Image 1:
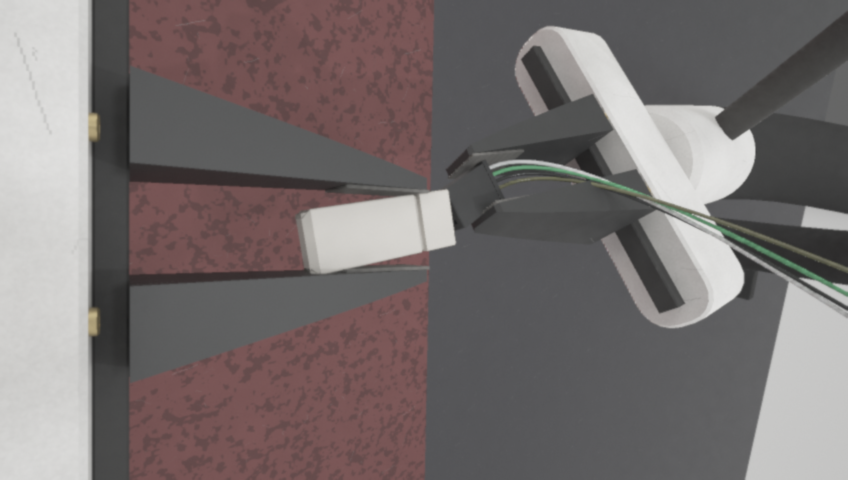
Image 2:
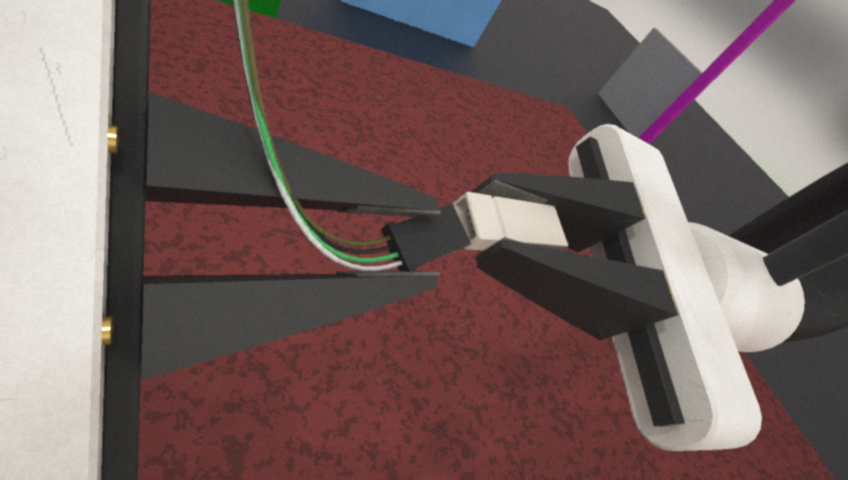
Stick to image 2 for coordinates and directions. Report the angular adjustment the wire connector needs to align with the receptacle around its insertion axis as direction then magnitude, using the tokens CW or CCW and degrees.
CCW 7
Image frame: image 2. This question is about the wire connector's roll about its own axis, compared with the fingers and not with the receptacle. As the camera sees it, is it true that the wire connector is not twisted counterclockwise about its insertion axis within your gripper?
No
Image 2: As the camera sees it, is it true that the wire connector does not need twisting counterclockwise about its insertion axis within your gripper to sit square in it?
Yes
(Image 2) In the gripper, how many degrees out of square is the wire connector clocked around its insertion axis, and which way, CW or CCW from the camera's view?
16° CCW
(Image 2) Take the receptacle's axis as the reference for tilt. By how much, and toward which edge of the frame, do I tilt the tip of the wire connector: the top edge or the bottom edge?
22° toward the bottom edge
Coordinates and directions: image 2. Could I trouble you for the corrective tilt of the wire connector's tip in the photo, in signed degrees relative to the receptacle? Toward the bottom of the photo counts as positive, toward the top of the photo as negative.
+22°
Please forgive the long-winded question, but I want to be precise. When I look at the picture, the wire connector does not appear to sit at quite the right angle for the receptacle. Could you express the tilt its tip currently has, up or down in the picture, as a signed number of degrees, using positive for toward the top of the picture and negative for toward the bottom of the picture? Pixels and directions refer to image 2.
+22°
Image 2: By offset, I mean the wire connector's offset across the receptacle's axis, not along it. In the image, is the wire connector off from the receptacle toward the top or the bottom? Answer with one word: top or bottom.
bottom
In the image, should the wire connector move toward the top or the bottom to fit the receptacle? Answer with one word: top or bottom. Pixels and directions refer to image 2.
top
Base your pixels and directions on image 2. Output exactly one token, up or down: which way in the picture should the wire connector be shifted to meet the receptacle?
up
